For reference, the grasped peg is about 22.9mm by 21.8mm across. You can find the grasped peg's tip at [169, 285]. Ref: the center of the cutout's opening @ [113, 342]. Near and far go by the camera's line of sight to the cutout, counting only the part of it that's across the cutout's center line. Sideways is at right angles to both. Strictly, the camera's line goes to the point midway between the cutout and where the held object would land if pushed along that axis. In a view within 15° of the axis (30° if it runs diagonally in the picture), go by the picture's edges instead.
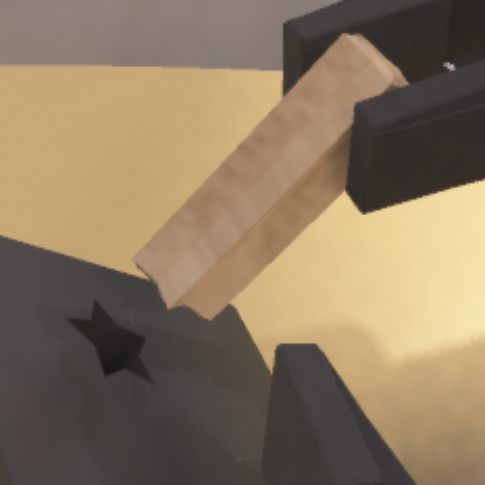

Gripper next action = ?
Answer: It's lined up and straight, so guide it straight in.
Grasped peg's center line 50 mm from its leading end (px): [324, 127]
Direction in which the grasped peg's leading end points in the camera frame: [-0.59, 0.65, 0.47]
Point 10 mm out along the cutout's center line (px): [140, 316]
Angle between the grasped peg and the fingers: 42 degrees
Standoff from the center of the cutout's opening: 20.9 mm
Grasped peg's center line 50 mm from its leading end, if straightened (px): [324, 127]
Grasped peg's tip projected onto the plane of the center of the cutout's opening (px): [112, 342]
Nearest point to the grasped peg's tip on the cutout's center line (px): [171, 285]
